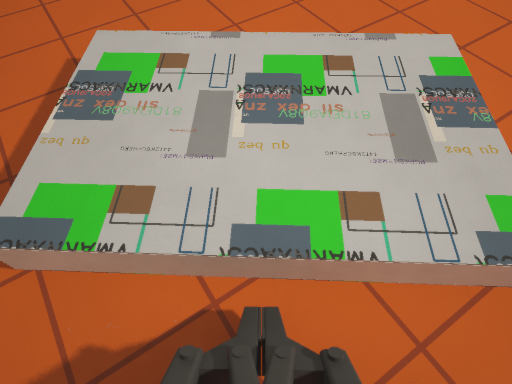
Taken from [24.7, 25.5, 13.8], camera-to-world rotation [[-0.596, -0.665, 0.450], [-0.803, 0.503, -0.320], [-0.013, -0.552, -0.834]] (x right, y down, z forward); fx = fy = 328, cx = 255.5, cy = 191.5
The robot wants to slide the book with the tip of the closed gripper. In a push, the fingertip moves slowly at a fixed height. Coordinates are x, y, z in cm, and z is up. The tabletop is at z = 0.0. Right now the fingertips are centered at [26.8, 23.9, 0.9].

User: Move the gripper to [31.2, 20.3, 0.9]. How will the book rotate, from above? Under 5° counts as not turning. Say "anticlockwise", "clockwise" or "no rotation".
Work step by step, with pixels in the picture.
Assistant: The push goes from [261, 324] to [266, 195].
In the picture, it goes mostly up.
The center of mass is at [267, 133].
The push's line passes through the center of mass.
Pushing up, through the center of mass, slides it with almost no turn.
Answer: no rotation
